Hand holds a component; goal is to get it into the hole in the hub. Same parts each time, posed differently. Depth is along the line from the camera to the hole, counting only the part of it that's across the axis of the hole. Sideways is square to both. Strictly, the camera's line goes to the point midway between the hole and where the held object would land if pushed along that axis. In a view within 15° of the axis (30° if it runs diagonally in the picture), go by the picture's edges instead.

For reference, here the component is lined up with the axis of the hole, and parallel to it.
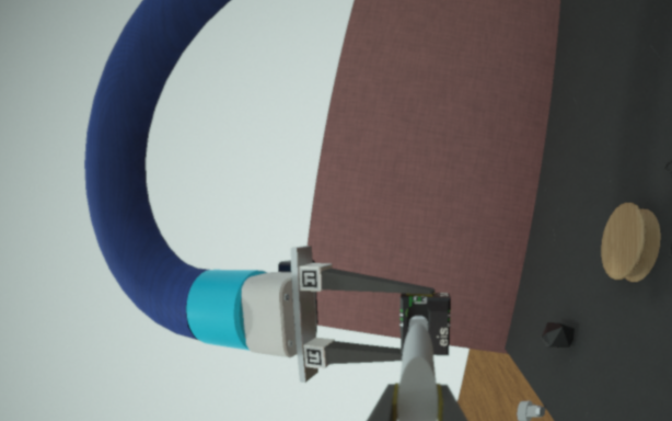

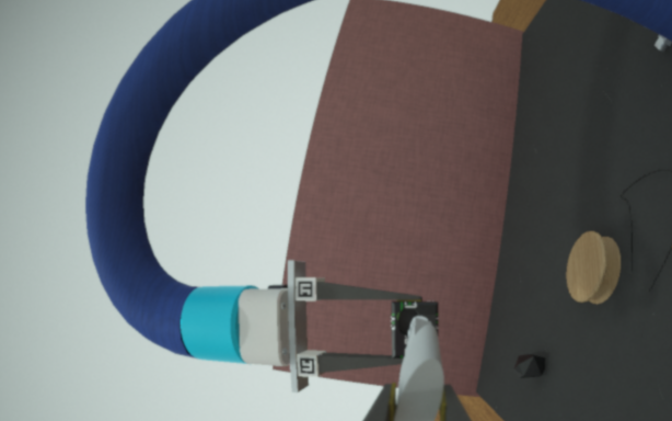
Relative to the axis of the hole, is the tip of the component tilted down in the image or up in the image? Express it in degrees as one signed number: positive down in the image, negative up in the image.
-10
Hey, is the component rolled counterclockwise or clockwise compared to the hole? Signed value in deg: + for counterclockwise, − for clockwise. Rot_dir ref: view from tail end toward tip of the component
-16
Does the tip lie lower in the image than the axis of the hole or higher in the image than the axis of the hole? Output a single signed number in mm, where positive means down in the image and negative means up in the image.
0
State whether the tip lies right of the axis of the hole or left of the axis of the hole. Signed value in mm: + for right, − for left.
2
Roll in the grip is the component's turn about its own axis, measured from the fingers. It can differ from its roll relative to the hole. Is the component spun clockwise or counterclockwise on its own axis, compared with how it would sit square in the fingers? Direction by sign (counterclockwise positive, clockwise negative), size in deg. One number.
-16
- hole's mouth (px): (409, 322)
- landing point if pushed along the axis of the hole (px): (412, 322)

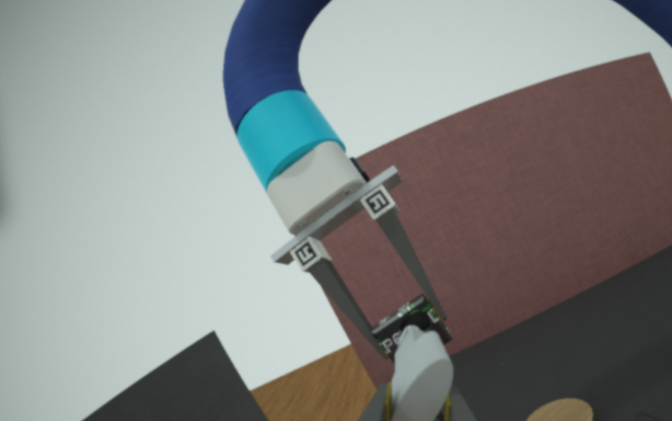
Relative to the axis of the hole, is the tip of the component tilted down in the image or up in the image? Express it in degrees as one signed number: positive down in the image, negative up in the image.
2
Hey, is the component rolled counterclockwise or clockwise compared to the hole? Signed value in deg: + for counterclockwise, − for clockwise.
26
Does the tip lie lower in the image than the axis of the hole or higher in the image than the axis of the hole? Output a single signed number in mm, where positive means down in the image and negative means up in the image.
5
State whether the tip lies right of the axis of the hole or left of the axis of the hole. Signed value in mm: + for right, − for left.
-4
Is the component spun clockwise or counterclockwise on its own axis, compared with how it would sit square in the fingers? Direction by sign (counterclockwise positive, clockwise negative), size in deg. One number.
-29
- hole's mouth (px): (415, 325)
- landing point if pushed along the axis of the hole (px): (409, 333)

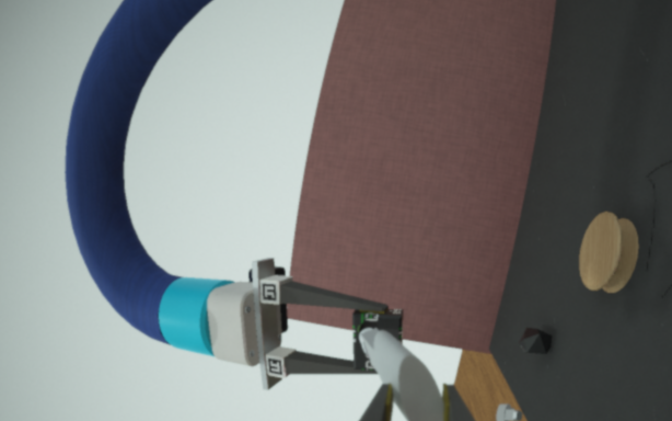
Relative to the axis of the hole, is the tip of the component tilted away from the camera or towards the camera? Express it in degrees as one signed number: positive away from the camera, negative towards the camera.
12
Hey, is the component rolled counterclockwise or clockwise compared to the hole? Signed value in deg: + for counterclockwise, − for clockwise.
19
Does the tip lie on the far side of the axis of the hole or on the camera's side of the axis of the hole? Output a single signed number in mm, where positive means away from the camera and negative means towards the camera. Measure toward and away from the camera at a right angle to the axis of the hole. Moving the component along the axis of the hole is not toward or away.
-7
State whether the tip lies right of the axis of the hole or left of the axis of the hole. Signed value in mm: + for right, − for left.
1
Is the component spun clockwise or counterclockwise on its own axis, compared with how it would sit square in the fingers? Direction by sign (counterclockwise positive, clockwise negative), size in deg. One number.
18
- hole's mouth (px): (370, 335)
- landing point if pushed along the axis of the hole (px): (375, 327)

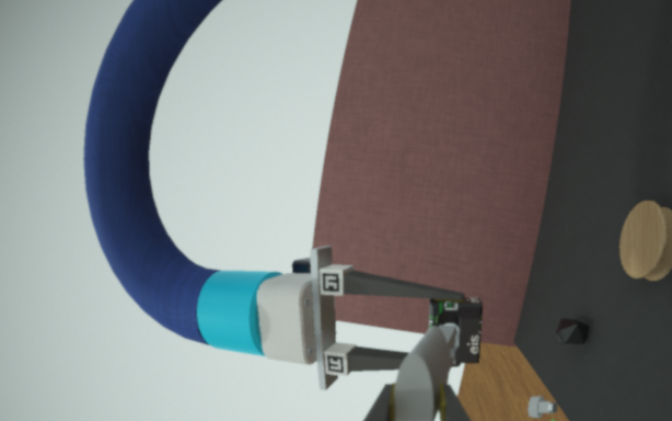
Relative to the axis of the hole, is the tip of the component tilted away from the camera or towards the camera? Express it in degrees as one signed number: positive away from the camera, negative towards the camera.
7
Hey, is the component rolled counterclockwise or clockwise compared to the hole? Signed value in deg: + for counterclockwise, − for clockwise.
0
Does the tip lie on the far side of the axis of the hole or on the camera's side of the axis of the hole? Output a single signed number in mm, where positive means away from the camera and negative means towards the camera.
2
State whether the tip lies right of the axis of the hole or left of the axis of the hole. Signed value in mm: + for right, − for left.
-1
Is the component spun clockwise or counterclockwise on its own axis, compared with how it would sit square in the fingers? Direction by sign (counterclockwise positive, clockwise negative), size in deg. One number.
0
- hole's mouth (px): (448, 326)
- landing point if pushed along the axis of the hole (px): (448, 329)
